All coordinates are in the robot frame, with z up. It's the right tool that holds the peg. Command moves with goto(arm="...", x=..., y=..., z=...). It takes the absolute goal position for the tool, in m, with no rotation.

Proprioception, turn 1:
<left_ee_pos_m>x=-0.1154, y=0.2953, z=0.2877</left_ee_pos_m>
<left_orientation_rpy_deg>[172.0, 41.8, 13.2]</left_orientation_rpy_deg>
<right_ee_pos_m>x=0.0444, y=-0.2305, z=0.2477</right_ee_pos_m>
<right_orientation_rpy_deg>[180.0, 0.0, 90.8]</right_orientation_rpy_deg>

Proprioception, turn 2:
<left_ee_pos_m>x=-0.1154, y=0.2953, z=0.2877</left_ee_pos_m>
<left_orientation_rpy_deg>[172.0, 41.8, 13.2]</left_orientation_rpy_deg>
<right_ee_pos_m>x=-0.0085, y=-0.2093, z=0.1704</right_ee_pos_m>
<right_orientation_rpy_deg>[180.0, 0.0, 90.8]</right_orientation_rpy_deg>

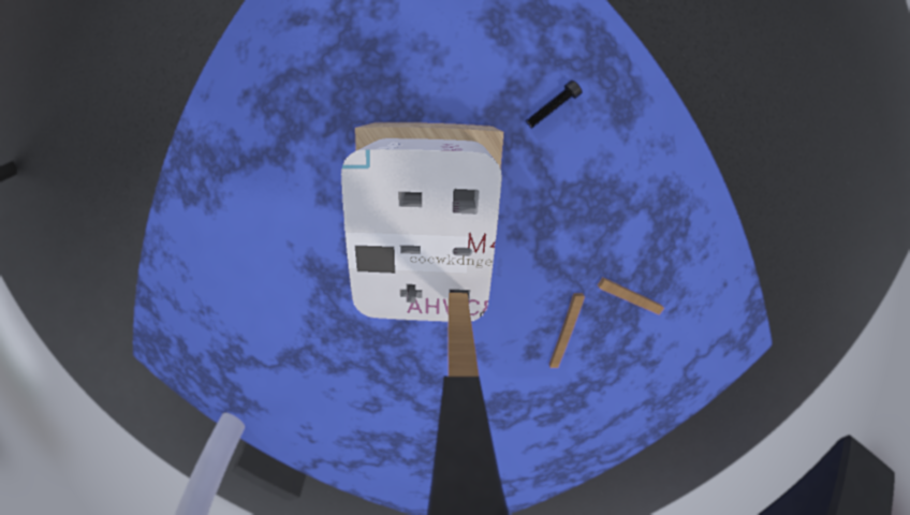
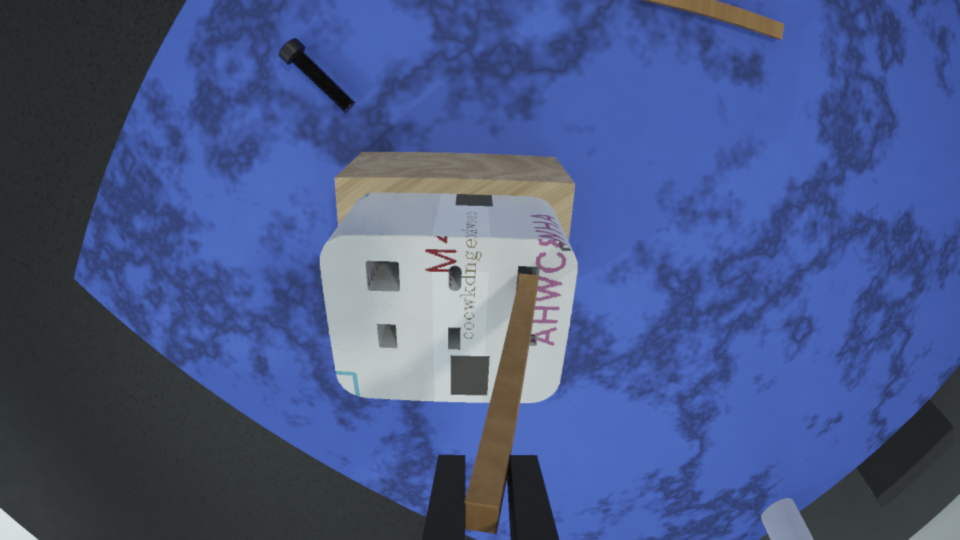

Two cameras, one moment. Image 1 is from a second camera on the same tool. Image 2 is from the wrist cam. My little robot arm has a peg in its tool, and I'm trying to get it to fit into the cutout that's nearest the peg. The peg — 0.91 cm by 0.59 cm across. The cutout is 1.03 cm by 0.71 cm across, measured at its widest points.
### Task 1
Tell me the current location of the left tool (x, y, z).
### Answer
x=-0.1154, y=0.2953, z=0.2877
